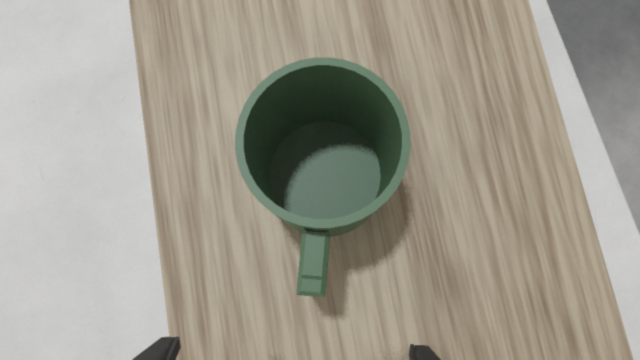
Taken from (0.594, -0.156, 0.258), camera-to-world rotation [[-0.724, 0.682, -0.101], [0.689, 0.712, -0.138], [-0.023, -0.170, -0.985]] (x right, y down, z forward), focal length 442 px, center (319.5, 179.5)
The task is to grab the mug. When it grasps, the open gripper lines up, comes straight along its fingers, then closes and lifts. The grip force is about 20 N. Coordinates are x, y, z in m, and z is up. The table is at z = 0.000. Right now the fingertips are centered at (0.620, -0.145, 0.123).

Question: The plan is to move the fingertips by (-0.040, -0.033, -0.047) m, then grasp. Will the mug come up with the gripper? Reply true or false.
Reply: false

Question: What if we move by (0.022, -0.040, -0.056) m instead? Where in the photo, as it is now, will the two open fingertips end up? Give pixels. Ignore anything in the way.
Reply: (124, 283) and (281, 288)

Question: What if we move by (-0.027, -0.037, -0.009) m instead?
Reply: (180, 191) and (382, 196)

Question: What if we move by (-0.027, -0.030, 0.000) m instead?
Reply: (182, 205) and (399, 210)

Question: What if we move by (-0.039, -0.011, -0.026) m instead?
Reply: (264, 227) and (449, 231)

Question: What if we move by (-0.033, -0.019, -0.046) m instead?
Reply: (249, 226) and (413, 230)

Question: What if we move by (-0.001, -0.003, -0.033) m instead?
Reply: (207, 315) and (389, 321)

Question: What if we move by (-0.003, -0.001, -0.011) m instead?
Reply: (196, 325) and (406, 332)
